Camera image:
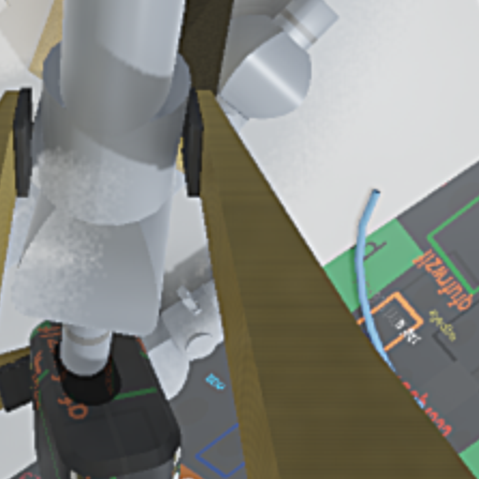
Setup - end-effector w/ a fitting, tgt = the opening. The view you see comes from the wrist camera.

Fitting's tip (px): (87, 337)
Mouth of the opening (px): (86, 367)
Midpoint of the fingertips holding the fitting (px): (107, 119)
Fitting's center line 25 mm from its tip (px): (95, 262)
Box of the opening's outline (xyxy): [53, 333, 121, 406]
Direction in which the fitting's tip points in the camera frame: [-0.07, 0.76, 0.64]
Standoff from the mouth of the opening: 5.3 mm
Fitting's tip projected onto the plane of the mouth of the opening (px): (87, 356)
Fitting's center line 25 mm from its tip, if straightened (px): (86, 240)
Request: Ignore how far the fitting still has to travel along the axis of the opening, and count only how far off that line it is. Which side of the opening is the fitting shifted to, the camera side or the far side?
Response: The far side, 3.2 mm.
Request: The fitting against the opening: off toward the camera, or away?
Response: away
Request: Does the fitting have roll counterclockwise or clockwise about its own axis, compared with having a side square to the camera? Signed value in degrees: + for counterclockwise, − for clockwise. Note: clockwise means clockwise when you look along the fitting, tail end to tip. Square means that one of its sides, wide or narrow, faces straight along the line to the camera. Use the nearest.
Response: -4
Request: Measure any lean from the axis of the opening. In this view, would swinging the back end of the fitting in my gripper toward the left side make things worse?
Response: No
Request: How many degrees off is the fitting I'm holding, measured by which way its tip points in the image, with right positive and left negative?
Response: -4°
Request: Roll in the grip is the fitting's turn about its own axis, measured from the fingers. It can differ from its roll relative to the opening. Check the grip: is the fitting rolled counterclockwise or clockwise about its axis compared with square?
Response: Clockwise
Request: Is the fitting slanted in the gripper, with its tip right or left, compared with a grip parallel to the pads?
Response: Left
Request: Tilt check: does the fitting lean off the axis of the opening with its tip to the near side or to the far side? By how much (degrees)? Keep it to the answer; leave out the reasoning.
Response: 14° to the far side
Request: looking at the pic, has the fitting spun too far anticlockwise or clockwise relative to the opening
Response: clockwise
